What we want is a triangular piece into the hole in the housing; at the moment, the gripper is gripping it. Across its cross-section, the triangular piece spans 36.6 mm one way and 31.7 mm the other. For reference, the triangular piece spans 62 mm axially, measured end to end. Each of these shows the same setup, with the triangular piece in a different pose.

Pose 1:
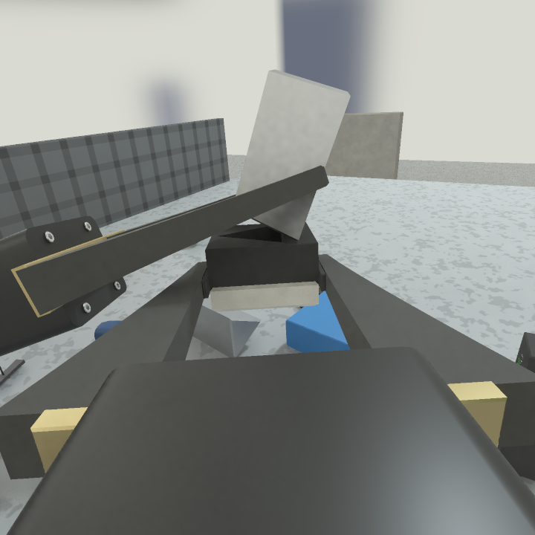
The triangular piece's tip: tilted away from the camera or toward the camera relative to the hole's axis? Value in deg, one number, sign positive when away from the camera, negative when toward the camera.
7

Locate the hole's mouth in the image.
(261, 233)

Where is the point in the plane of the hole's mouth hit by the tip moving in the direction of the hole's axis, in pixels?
(274, 232)

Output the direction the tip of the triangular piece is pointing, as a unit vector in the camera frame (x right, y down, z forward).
[-0.28, 0.86, 0.42]

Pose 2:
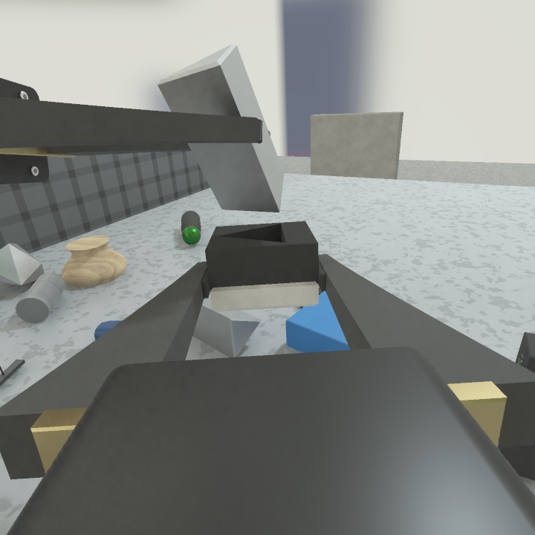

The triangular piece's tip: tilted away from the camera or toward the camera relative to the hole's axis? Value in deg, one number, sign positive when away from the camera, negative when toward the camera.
18

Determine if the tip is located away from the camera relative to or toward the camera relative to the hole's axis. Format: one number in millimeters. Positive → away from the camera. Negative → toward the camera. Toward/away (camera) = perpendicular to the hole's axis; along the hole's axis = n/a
2.2

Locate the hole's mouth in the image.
(261, 233)

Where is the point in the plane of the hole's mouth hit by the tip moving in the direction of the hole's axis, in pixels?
(264, 232)

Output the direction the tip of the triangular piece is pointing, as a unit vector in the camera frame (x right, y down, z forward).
[0.35, 0.73, 0.58]

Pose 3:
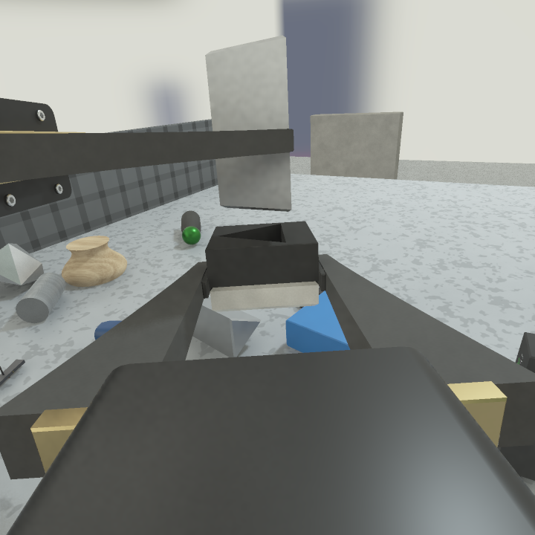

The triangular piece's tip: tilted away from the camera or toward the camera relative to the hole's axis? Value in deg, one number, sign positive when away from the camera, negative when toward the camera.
0

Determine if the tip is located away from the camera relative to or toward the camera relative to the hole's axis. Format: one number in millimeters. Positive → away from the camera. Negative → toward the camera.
-8.9

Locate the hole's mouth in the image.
(261, 233)

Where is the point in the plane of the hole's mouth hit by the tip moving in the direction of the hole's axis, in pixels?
(268, 237)

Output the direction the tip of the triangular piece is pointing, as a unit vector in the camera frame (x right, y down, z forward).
[0.06, 0.94, 0.34]

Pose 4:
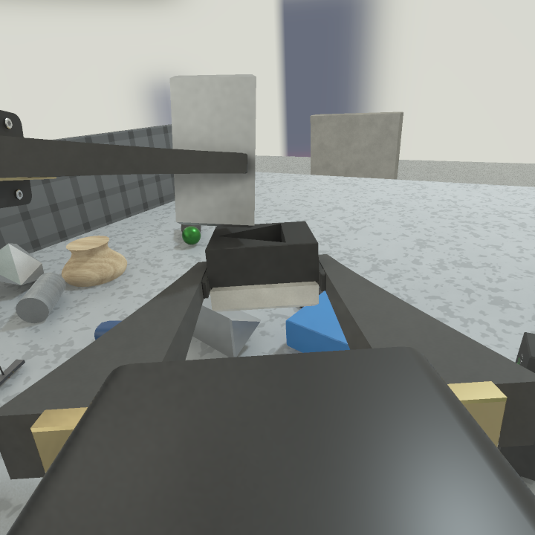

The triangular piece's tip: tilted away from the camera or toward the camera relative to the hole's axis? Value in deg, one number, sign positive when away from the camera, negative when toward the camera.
-5

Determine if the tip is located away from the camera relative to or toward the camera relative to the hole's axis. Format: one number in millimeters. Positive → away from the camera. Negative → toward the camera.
-0.2

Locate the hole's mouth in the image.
(261, 233)

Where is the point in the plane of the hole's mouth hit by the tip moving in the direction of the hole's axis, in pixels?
(222, 236)

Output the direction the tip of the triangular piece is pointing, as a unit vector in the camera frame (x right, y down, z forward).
[-0.02, 0.97, 0.26]
